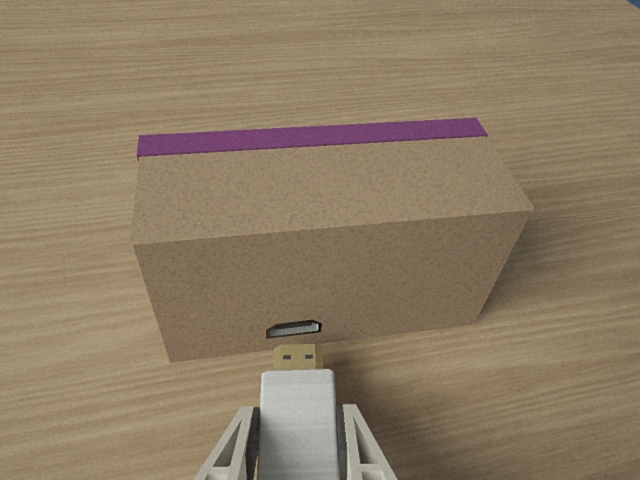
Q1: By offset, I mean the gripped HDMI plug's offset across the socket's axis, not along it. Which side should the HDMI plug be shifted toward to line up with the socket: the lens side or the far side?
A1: the far side
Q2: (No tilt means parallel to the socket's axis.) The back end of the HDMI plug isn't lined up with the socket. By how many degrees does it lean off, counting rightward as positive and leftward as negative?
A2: -8°
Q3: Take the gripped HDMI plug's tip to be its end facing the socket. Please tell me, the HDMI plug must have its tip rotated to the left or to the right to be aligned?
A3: To the left.
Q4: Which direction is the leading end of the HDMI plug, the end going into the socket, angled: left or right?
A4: right
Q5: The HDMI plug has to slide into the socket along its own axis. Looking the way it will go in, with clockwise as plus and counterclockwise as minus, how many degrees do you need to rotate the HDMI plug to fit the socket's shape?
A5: +4°
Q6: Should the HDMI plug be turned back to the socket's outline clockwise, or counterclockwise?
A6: clockwise
